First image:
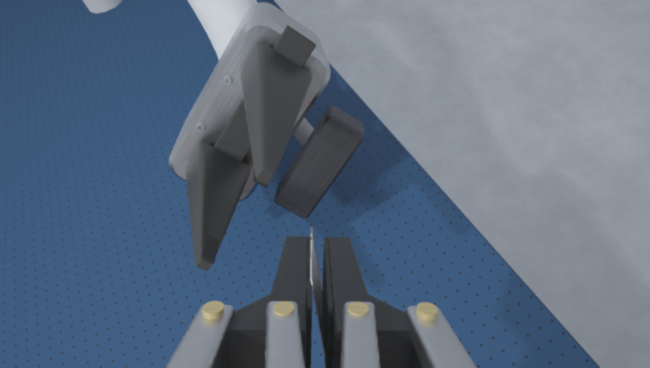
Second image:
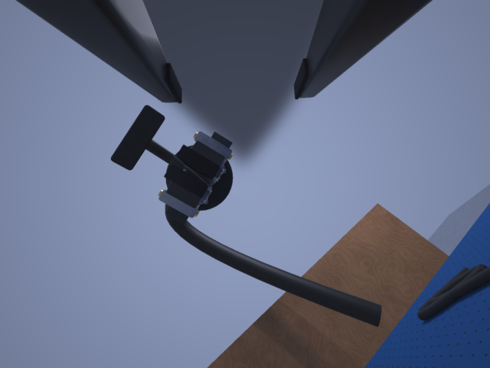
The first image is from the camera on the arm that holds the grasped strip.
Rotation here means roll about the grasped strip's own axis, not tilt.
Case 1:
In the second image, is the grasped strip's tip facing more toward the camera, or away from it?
Toward

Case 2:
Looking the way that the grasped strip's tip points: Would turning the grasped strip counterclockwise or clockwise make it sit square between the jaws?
Clockwise

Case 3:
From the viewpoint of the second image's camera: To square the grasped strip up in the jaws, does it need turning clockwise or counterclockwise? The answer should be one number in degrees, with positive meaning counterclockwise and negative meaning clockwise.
10
